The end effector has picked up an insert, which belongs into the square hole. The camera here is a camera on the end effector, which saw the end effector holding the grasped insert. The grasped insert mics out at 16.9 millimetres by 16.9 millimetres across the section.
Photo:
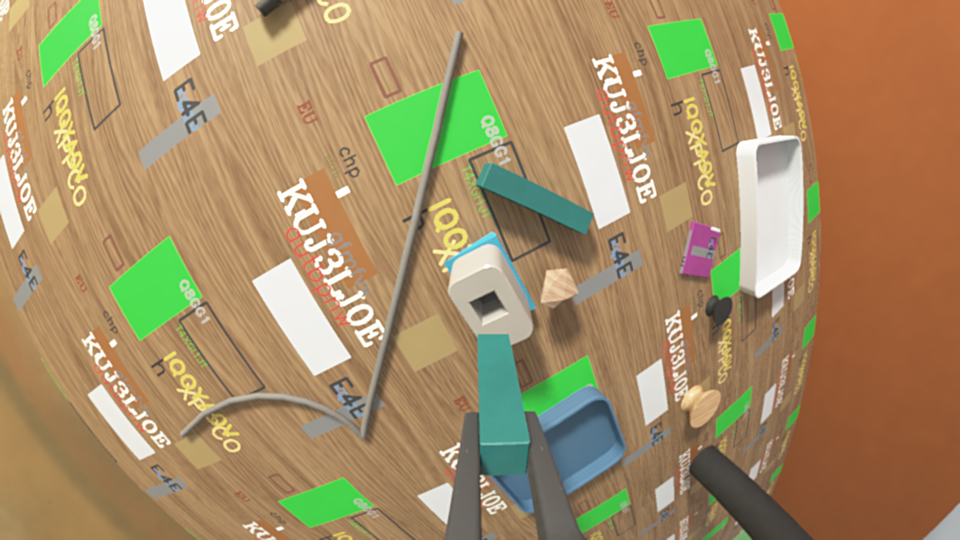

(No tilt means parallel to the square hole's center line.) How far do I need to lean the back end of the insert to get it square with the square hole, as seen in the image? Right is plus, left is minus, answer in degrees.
-2°
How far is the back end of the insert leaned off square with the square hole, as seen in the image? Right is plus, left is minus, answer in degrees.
2°
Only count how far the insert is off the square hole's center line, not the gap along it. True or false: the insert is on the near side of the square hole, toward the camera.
False
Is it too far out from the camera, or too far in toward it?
Too far out from the camera, 5.3 mm.
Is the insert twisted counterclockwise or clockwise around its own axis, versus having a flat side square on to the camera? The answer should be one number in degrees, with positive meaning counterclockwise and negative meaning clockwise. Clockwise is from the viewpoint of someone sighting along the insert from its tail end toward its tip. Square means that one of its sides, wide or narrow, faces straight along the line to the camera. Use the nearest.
-6
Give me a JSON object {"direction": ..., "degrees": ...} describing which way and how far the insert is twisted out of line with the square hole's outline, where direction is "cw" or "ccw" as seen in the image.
{"direction": "cw", "degrees": 29}
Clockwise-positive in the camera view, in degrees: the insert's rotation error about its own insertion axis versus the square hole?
29°
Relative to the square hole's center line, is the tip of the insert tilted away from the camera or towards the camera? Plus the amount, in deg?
away, 8°
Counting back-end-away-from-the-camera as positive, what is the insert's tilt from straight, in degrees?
-8 degrees
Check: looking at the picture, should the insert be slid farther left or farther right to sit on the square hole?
Farther left
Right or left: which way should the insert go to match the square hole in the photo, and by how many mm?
Left, 2.0 mm
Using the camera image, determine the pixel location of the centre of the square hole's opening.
(488, 308)
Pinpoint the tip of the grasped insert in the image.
(492, 347)
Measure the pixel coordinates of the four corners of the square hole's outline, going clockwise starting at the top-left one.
(469, 303), (494, 291), (507, 313), (482, 324)
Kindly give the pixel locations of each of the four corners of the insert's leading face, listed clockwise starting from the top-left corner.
(478, 334), (507, 334), (506, 359), (478, 359)
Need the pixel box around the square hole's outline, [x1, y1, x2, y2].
[469, 291, 507, 324]
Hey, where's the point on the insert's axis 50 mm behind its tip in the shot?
(498, 400)
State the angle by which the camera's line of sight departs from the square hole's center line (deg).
30°
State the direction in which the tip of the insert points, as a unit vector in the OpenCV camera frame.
[-0.02, -0.27, 0.96]
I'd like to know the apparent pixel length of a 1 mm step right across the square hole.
1.6
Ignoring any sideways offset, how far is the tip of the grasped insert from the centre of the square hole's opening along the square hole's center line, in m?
0.0340 m
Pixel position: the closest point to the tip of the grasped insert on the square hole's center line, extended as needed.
(488, 339)
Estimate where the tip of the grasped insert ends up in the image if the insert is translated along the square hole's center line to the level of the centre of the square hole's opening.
(491, 315)
